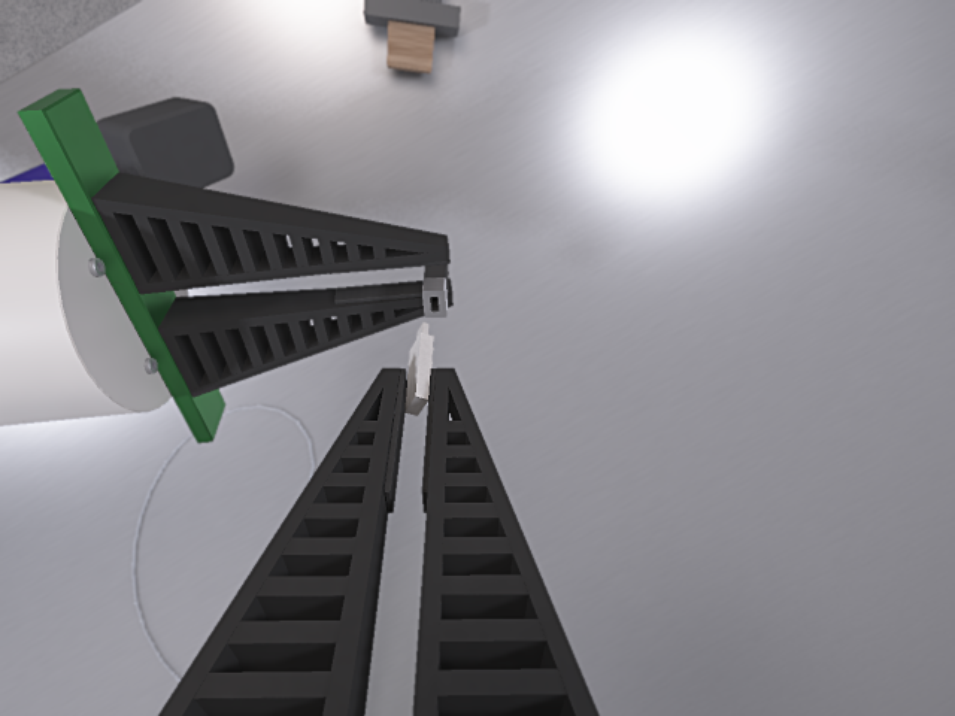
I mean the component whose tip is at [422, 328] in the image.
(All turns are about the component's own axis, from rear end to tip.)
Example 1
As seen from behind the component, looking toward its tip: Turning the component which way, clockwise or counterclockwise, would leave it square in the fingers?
counterclockwise
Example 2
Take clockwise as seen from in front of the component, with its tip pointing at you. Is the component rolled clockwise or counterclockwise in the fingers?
counterclockwise
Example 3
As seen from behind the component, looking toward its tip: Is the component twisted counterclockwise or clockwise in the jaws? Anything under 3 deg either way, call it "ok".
clockwise
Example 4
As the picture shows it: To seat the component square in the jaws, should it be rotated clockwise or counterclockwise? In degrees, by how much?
26 deg counterclockwise
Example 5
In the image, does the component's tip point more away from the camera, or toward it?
away
